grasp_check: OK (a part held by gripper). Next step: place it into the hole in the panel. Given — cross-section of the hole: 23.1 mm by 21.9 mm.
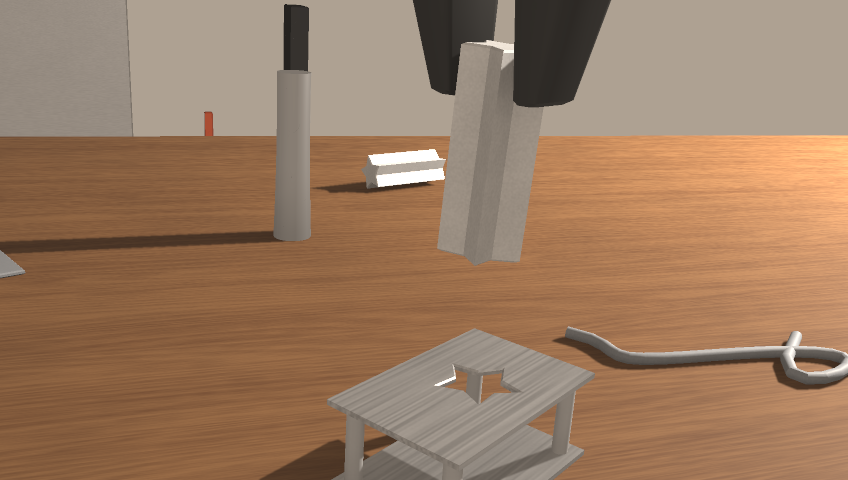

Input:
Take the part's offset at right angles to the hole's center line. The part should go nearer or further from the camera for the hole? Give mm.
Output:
Nearer, 5.1 mm.

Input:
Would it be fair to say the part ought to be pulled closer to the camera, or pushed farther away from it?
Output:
pulled

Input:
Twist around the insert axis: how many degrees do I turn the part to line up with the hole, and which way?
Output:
7°, counterclockwise

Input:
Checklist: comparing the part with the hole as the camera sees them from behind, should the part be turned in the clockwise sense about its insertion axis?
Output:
No

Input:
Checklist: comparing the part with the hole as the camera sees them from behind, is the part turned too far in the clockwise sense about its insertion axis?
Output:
Yes

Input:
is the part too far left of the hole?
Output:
yes

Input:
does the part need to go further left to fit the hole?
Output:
no

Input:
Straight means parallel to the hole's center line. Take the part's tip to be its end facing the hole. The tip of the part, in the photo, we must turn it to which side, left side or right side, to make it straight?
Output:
right

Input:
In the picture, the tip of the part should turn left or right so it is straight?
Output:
right

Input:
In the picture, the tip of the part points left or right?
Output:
left

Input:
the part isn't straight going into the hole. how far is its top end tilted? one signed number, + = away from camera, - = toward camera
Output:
-2°

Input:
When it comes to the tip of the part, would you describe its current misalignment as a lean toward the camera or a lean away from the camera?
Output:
Away

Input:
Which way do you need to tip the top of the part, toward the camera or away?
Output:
away
